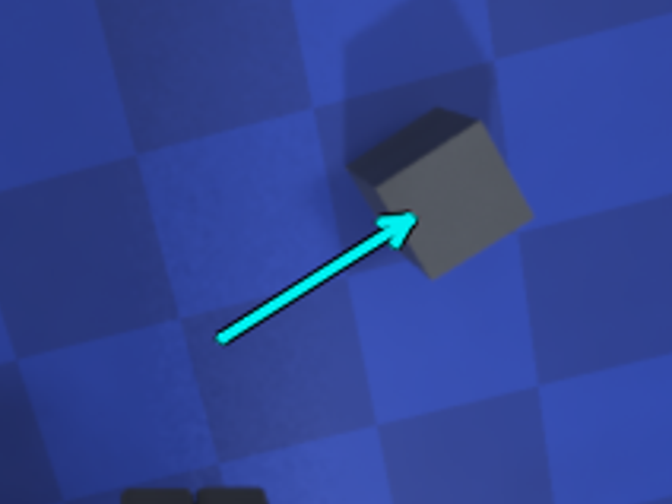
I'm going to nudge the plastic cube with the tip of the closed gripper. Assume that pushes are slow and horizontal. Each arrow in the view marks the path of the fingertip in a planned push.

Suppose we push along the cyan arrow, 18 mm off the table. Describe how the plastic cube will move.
It slides along with almost no turn.
